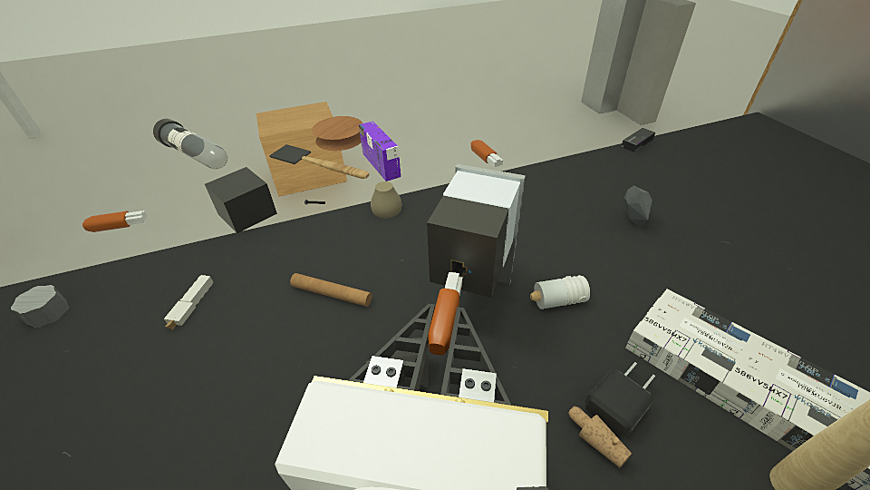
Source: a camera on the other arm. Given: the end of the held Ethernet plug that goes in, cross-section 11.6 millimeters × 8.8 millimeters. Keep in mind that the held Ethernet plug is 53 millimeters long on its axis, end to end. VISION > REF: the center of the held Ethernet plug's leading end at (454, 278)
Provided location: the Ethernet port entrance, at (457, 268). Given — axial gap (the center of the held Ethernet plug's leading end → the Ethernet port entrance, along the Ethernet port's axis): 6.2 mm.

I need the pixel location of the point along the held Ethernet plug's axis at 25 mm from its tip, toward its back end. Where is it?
(446, 309)
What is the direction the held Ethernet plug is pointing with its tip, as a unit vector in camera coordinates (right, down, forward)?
[0.21, -0.69, 0.69]
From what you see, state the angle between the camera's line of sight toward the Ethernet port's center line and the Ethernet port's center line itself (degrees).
48
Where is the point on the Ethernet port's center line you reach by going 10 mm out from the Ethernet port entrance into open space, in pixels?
(452, 279)
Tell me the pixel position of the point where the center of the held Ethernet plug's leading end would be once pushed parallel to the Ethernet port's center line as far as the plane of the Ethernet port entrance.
(457, 271)
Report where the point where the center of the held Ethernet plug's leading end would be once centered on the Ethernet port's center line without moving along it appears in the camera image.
(454, 275)
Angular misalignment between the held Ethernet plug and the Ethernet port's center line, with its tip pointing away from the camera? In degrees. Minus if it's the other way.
0
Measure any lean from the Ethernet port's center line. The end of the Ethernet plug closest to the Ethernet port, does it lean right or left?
It leans left.
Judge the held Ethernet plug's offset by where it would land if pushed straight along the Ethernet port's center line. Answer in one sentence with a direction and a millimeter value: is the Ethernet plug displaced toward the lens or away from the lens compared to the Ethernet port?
It is displaced 3 mm away from the lens.
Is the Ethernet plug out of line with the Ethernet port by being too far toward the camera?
No
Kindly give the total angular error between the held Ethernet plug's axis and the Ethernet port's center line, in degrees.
9
